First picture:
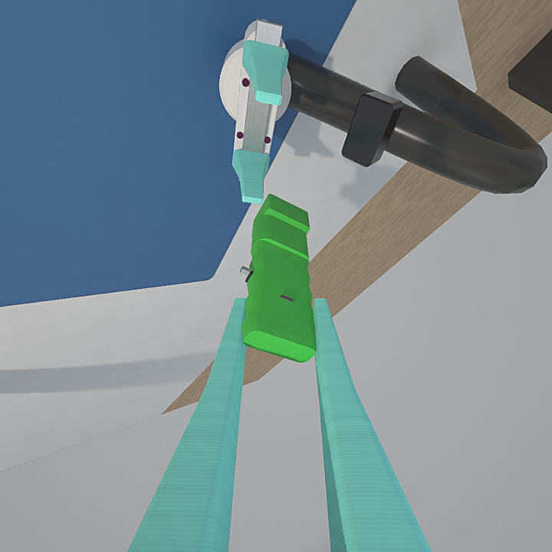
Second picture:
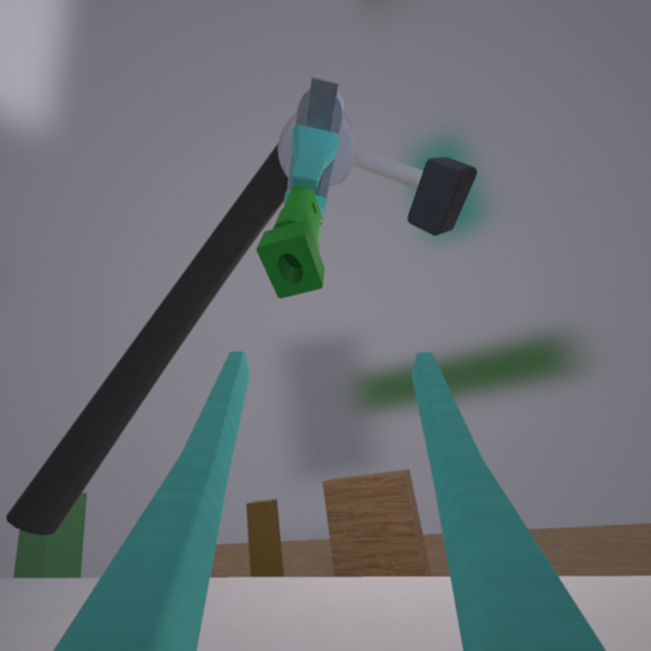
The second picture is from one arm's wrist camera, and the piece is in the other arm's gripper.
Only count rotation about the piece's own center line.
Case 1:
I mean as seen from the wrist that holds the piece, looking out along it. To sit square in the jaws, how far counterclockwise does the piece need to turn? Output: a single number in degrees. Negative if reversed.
29
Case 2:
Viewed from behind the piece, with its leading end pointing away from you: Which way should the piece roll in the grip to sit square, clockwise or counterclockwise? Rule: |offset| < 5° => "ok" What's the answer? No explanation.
counterclockwise
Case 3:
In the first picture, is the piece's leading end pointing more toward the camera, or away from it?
away
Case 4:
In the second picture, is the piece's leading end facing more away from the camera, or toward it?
toward
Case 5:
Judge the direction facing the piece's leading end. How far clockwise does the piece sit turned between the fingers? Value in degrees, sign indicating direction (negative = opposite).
-29
